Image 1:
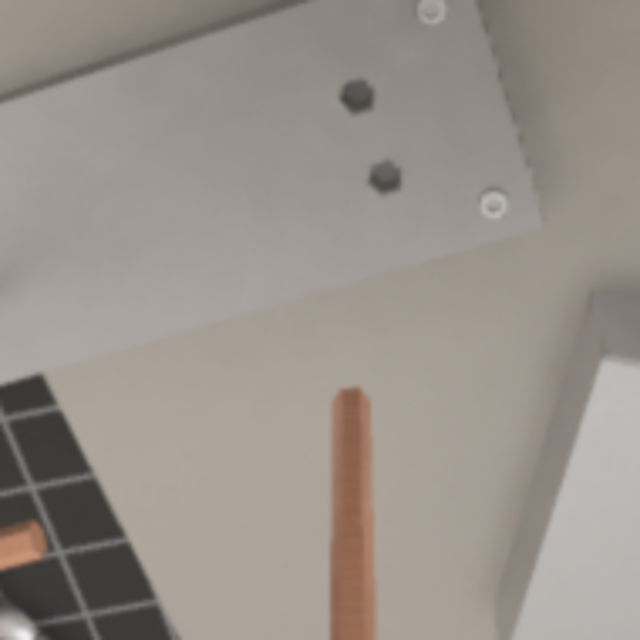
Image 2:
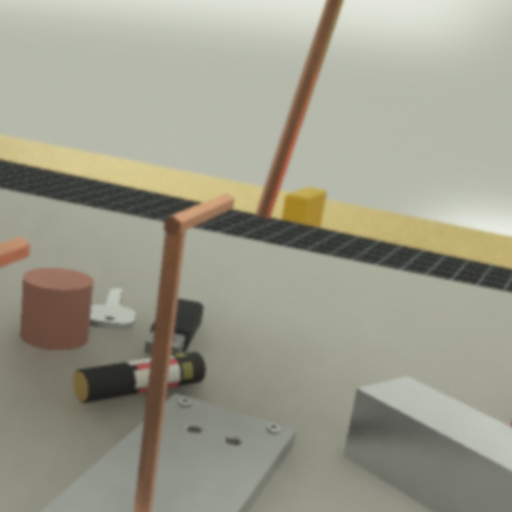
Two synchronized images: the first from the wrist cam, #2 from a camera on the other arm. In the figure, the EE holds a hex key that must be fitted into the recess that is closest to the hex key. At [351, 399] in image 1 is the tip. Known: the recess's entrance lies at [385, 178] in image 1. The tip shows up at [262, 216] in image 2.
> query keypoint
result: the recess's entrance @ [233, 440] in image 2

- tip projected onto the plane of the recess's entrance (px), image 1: [377, 171]

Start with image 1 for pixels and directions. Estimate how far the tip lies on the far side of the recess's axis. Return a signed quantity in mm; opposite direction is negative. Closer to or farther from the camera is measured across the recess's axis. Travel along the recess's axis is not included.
-0.8
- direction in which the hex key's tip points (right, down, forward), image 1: [-0.01, -0.65, 0.76]

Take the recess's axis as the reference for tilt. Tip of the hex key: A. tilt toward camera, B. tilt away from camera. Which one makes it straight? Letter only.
B

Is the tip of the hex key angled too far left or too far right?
Too far left

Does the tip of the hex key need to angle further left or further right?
Further right

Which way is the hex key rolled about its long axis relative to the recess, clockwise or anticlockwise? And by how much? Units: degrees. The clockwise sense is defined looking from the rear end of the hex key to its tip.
Unclear from this view: somewhere between 28° clockwise and 1° anticlockwise. A closer look or another angle would help.
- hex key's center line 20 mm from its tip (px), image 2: [289, 137]
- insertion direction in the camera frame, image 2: [-0.10, 0.92, 0.37]
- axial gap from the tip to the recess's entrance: 63.0 mm
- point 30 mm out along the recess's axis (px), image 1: [376, 271]
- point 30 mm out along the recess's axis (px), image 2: [248, 339]
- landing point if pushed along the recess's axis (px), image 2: [227, 440]

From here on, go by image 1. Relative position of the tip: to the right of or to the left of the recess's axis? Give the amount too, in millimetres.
1.2 mm left

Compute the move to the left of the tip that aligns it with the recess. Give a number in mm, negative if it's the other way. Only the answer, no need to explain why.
-1.2
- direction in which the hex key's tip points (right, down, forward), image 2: [-0.25, 0.87, 0.42]
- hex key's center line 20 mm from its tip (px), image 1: [352, 535]

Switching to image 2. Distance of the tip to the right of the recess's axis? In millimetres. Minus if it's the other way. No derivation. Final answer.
-1.4

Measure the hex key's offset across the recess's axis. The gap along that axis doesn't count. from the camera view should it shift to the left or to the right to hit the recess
to the right

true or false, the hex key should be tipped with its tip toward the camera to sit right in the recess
true

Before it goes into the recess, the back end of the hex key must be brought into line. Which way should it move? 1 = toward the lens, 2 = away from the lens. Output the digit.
2
